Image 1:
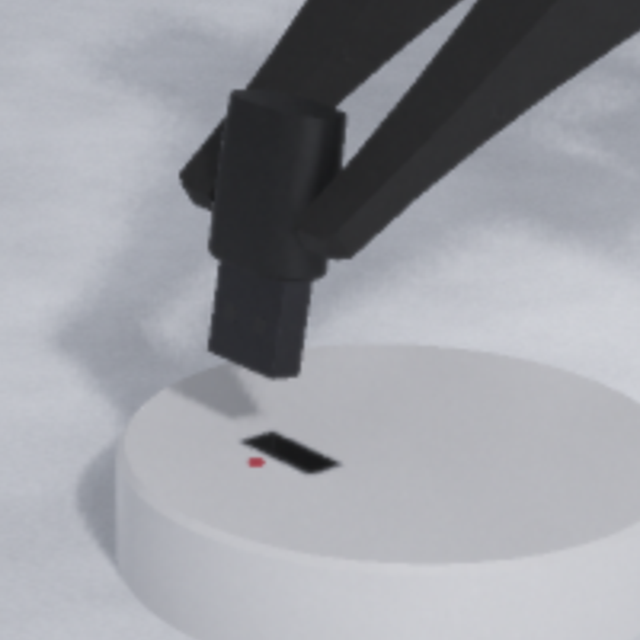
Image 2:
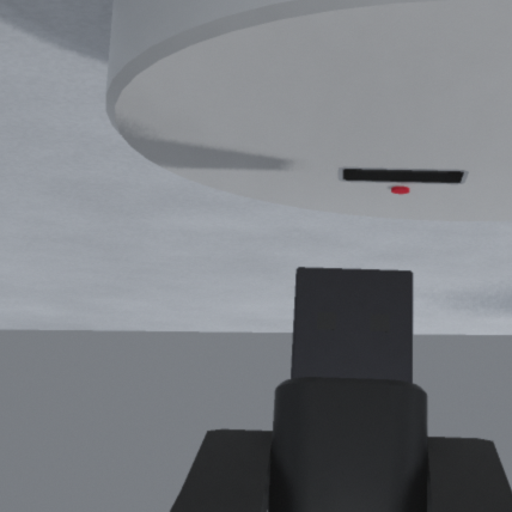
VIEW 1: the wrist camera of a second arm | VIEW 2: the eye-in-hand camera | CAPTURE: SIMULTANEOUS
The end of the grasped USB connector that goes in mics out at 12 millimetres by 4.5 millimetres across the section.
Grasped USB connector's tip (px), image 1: (252, 364)
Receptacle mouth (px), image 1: (290, 453)
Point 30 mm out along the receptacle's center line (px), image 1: (297, 210)
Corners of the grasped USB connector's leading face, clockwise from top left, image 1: (205, 351), (234, 348), (300, 377), (271, 380)
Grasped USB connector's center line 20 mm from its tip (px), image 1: (275, 198)
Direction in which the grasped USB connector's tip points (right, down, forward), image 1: [-0.15, 0.96, 0.25]
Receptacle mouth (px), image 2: (402, 175)
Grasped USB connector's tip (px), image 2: (354, 275)
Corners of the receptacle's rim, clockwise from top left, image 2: (342, 168), (464, 170), (460, 183), (342, 180)
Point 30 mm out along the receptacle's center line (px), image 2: (398, 473)
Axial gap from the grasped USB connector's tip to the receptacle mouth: 10.2 mm
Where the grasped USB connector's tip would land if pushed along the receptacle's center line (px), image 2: (356, 179)
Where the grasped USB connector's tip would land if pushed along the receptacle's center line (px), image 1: (251, 444)
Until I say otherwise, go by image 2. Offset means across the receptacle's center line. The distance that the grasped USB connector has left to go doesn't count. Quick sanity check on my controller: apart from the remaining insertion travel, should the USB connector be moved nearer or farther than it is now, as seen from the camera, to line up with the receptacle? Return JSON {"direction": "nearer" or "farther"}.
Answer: {"direction": "nearer"}
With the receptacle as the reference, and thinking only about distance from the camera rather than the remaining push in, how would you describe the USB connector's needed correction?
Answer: Closer to the camera
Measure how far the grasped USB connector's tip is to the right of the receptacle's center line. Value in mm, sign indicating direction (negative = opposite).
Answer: -4.8
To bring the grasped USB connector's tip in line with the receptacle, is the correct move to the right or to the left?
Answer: Right
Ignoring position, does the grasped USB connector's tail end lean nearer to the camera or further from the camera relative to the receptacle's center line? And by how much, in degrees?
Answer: 9 degrees nearer
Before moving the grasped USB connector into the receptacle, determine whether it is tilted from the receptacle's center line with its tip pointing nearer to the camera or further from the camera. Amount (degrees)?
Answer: 9 degrees further
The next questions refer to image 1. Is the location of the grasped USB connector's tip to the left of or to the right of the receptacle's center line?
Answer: Left
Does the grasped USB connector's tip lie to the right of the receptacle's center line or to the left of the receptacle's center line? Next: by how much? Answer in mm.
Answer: 4.7 mm left
